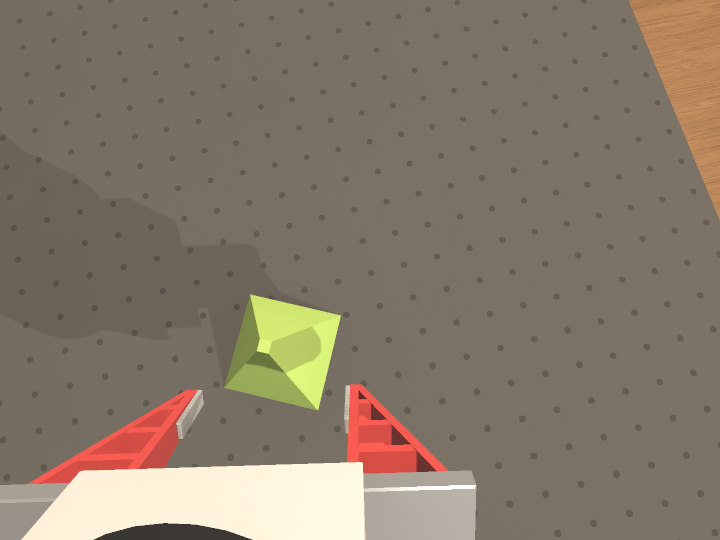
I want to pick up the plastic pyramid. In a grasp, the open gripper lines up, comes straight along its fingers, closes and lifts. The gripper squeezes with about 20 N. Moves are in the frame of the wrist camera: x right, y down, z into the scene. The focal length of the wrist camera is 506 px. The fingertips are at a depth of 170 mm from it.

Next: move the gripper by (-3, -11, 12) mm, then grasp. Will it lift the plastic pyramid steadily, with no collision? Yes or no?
Yes

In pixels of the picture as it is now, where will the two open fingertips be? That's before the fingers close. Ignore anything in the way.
(204, 356) and (337, 352)

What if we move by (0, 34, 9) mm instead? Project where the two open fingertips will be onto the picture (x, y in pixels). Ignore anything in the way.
(211, 486) and (346, 481)
